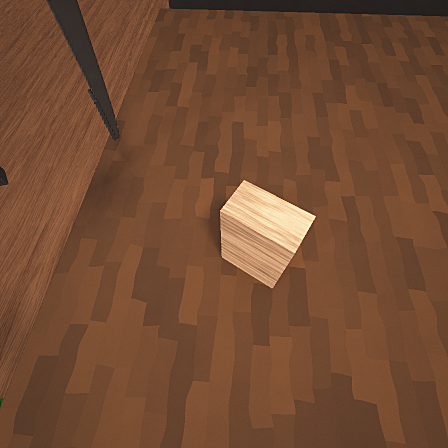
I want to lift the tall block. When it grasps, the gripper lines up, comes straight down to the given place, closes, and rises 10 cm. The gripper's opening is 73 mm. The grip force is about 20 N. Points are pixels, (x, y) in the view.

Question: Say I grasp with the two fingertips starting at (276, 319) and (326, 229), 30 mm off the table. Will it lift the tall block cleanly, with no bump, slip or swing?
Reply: No.
